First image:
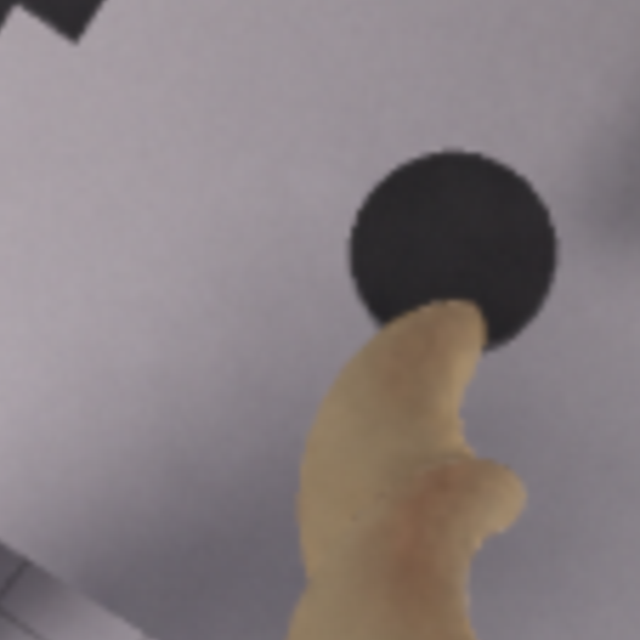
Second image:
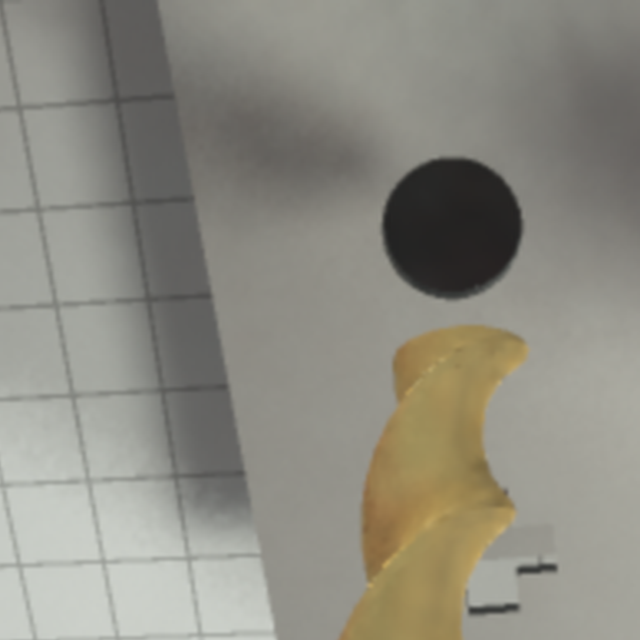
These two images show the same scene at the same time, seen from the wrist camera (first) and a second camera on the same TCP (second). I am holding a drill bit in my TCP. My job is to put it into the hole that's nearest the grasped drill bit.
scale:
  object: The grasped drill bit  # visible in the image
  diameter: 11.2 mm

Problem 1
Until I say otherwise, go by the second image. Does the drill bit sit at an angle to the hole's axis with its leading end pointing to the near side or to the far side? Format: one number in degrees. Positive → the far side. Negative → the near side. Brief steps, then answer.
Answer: If it were straight, the drill bit would be seen about 23° from end-on
It's seen about 23° from end-on
Its back end leans 23 - 23 = 0°
=> 0
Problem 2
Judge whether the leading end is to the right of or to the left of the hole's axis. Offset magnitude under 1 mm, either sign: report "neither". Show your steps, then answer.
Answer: Leading end at [460, 355], hole at [451, 229]
Gap along the axis ≈ 24.9 mm
Pushed straight in, it lands at [475, 245]
Its miss has a component of 25.6 px right
Scale that way ≈ 11.08 px/mm
Offset = 25.6 / 11.08 = 2.3 mm
=> Right
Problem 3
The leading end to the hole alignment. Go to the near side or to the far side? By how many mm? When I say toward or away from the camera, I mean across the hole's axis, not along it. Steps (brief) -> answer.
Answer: The second image: leading end at [460, 355], hole at [451, 229]
The first image: leading end at [412, 386], hole at [452, 256]
Let g be the gap along the axis, d the offset away from the second image's camera, and s the offset to the right in the second image
s ≈ 2.3 mm
In the second image it looks 9.3 mm out along the axis: 0.34 g + 0.94 d - 0.02 s = 9.3
In the first image it looks 6.8 mm out along the axis: 0.25 g - 0.77 d + 0.58 s = 6.8
Solving: g = 24.8 mm, d = 1.0 mm
=> 1.0 mm to the near side
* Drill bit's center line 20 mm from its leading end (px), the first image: [411, 502]
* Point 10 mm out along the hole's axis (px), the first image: [454, 300]
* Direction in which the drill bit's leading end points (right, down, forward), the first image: [0.01, -0.44, 0.90]
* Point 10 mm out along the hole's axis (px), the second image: [445, 270]
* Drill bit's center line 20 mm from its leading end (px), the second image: [444, 467]
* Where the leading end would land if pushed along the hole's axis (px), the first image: [412, 267]
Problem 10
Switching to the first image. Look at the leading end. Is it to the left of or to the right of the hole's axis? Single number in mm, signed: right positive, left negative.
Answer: -2.5
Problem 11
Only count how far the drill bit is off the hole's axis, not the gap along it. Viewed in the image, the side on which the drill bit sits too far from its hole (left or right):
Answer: Left
